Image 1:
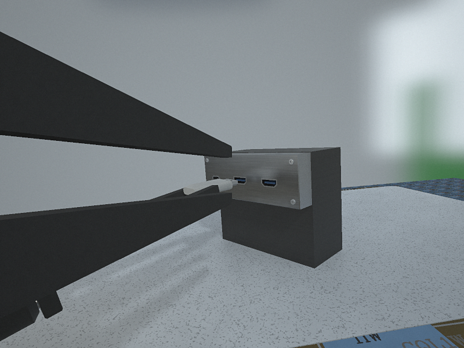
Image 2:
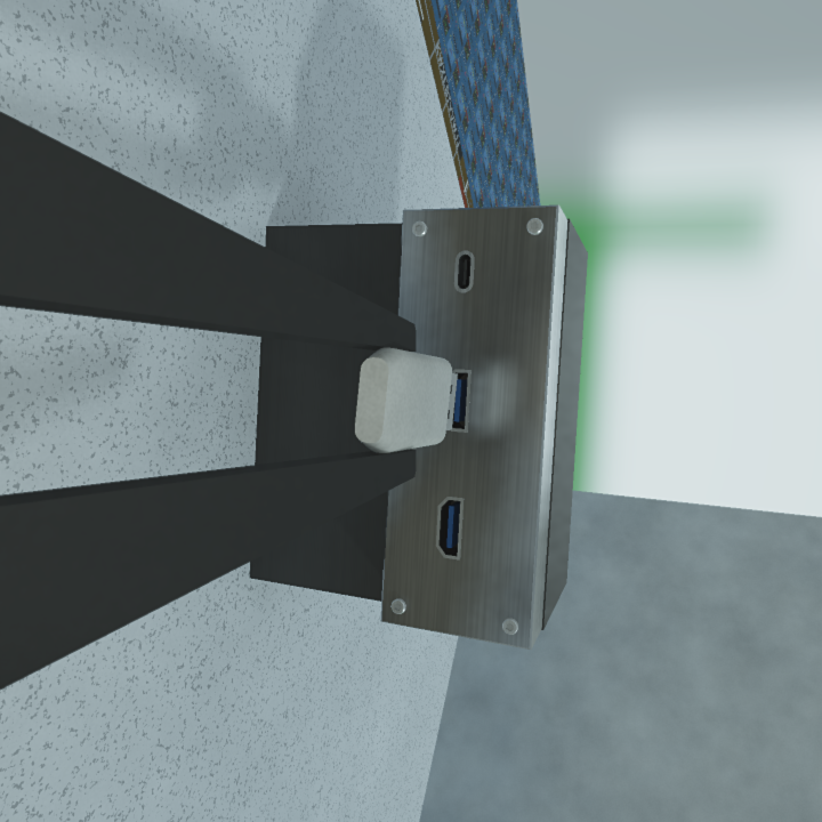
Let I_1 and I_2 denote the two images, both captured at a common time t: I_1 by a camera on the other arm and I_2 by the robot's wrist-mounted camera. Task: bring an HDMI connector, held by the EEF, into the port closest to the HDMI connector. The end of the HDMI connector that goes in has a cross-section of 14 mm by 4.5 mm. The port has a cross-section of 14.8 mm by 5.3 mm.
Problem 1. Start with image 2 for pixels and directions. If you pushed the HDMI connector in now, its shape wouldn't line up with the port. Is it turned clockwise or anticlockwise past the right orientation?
It's turned clockwise past it.
